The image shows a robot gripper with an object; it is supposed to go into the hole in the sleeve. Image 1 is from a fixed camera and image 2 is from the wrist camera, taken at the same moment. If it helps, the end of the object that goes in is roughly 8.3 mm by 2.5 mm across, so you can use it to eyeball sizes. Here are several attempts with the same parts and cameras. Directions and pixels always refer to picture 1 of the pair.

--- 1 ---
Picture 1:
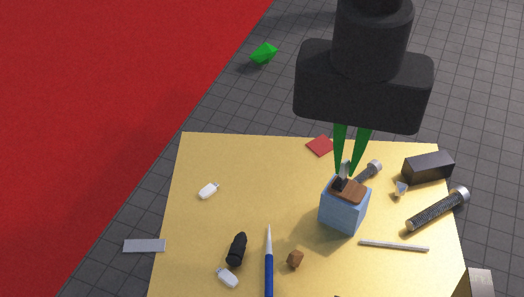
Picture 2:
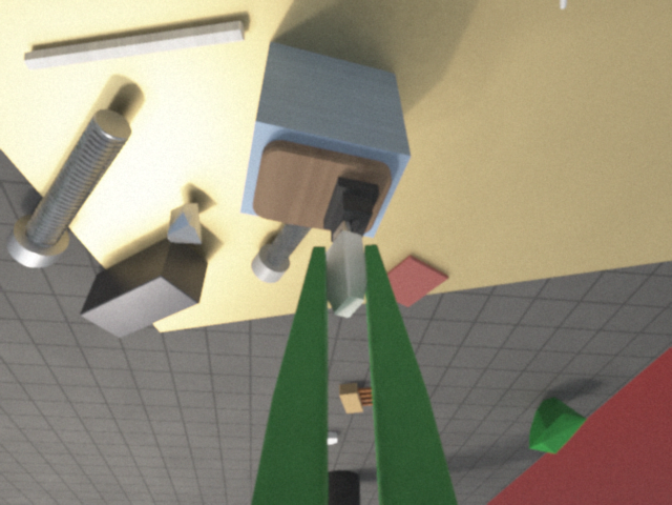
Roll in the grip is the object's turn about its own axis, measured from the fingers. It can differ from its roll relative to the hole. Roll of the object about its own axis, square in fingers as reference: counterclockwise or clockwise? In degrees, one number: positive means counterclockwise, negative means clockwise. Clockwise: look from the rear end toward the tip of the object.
-29.0
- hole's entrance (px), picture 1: x=340, y=178
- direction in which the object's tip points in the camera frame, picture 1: [0.03, 0.71, 0.70]

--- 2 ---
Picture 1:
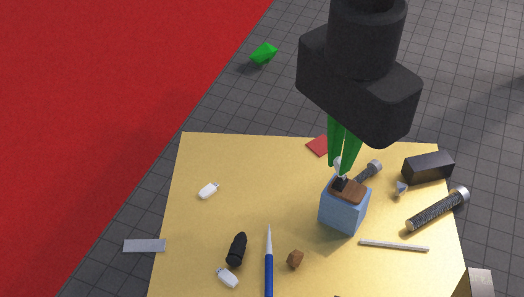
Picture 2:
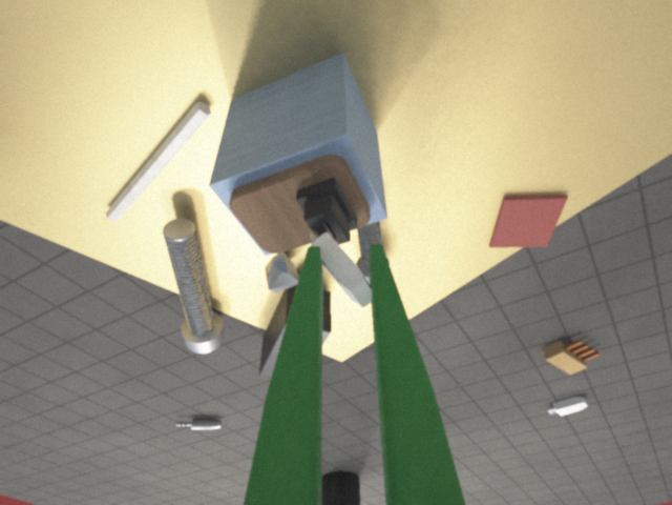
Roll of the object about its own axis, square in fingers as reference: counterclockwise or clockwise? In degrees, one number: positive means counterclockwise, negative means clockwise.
+24.3
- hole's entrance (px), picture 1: x=340, y=178
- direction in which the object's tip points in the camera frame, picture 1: [0.38, 0.80, 0.46]
